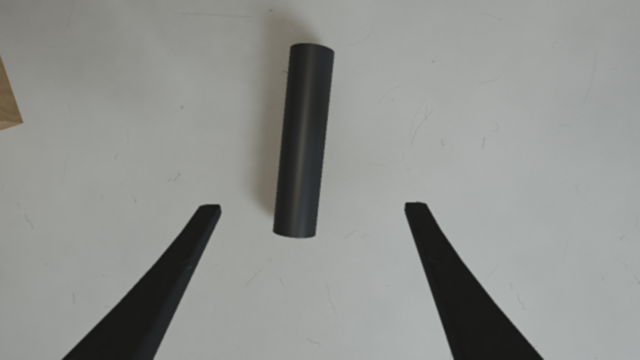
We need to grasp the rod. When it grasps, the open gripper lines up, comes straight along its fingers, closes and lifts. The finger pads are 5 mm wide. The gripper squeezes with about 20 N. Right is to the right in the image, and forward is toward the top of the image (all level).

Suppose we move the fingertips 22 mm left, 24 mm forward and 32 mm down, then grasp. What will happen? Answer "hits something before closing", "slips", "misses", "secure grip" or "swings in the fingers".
secure grip

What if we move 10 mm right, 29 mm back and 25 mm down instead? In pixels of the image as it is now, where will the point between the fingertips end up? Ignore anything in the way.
[340, 267]

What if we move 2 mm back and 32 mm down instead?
[316, 201]

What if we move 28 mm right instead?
[396, 208]
